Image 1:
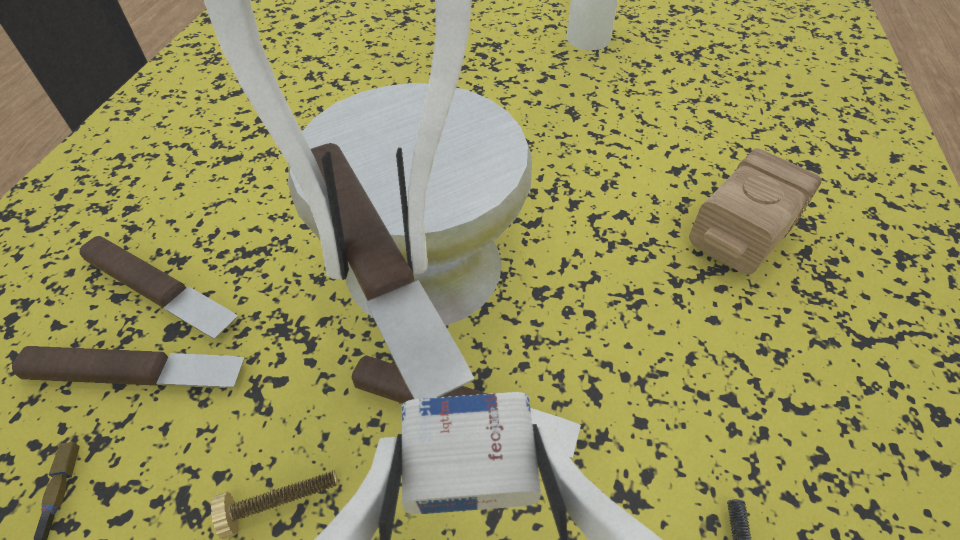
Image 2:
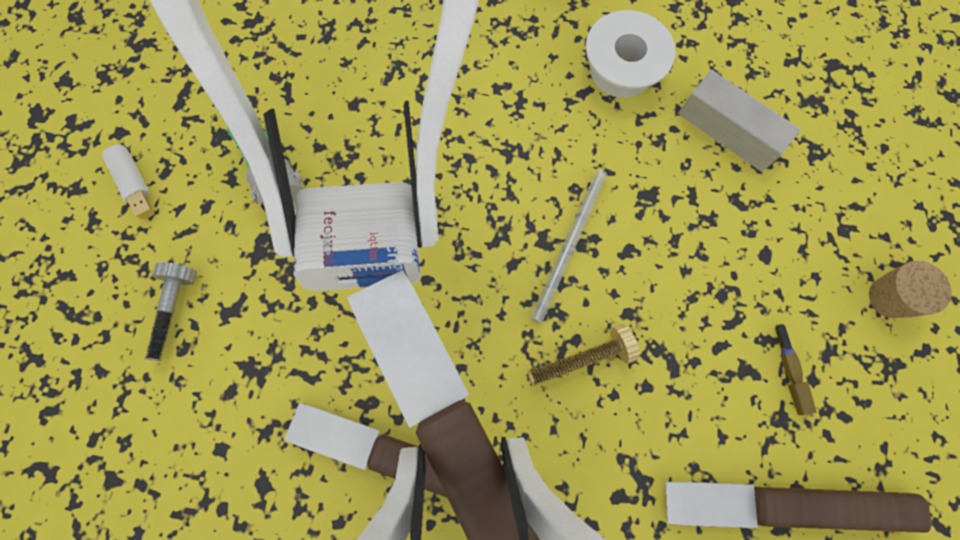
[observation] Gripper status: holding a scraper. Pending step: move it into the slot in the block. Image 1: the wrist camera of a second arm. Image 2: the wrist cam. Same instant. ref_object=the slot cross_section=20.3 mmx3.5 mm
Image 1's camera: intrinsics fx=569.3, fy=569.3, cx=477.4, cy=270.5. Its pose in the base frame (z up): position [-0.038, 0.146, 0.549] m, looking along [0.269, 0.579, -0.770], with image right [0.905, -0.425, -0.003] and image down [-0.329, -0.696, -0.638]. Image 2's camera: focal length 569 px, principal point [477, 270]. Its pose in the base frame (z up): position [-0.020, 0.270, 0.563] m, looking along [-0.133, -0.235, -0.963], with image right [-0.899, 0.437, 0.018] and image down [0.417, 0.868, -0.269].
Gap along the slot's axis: 4 mm
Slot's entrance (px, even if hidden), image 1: [454, 409]
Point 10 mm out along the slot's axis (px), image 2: [372, 309]
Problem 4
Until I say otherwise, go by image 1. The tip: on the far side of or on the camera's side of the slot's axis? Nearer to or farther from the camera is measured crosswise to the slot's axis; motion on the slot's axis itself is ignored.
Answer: Camera's side
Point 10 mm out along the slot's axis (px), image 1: [452, 377]
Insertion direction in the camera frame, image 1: [0.07, 0.83, -0.55]
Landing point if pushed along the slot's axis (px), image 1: [447, 404]
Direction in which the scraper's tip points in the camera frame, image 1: [0.46, 0.68, -0.57]
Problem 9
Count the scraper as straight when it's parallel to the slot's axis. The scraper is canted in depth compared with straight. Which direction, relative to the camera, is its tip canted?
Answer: Toward the camera
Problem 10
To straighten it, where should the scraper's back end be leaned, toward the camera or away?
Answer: It should be leaned toward the camera.
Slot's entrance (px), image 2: [371, 277]
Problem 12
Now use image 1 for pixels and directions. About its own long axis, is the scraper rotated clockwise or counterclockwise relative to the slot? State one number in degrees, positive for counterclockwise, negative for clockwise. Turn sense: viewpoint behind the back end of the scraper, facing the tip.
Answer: 0
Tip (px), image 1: [446, 392]
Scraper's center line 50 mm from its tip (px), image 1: [383, 274]
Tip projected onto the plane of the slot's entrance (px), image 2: [375, 272]
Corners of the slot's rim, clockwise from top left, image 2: [336, 278], [404, 273], [405, 277], [339, 282]
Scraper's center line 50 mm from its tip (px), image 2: [454, 440]
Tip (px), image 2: [375, 284]
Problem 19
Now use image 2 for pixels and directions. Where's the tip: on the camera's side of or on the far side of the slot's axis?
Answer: Camera's side
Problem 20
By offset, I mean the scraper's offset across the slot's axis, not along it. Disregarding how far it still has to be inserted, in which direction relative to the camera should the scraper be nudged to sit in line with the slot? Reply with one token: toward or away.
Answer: away
